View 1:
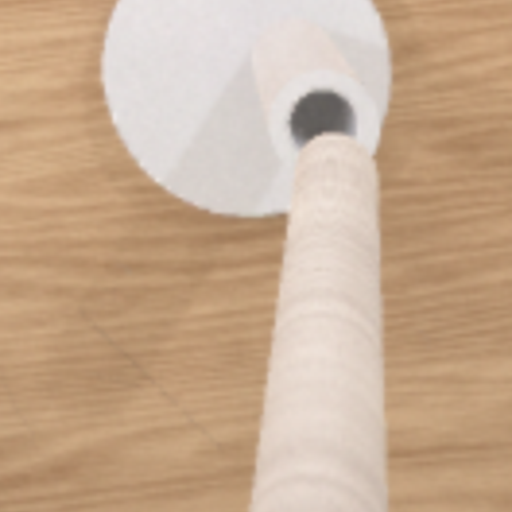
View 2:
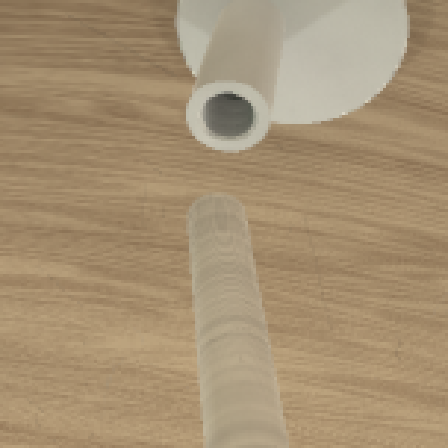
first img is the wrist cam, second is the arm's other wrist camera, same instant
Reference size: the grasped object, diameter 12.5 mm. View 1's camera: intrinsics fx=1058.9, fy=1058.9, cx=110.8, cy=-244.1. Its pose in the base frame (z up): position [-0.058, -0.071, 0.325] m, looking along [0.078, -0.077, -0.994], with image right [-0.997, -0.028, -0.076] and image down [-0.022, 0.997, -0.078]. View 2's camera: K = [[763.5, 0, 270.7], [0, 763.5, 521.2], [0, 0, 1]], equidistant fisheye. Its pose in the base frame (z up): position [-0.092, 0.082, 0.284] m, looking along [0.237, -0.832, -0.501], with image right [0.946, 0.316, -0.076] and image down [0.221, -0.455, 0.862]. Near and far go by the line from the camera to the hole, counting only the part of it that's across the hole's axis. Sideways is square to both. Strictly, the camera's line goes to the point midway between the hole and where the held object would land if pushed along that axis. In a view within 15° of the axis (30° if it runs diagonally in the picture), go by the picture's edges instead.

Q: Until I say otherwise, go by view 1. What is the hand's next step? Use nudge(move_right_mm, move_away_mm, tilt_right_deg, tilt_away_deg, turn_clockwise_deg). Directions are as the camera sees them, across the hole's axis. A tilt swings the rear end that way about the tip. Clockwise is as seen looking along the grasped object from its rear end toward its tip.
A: nudge(1.4, 3.7, 12, -5, 0)
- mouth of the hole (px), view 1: (324, 125)
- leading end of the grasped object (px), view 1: (336, 172)
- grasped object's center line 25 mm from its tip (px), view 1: (331, 259)
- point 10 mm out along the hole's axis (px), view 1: (331, 140)
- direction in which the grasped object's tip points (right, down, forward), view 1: [0.23, -0.08, 0.97]
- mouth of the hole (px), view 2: (227, 117)
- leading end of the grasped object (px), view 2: (216, 217)
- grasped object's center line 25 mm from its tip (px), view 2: (225, 284)
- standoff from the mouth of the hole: 38 mm
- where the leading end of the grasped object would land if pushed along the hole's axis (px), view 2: (235, 129)
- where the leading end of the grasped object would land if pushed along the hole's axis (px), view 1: (309, 110)
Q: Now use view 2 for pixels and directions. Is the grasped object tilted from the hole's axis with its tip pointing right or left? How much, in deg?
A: 10° left
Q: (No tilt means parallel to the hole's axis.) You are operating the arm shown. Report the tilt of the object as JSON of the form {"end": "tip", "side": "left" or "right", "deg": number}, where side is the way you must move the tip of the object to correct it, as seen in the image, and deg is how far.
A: {"end": "tip", "side": "right", "deg": 10}
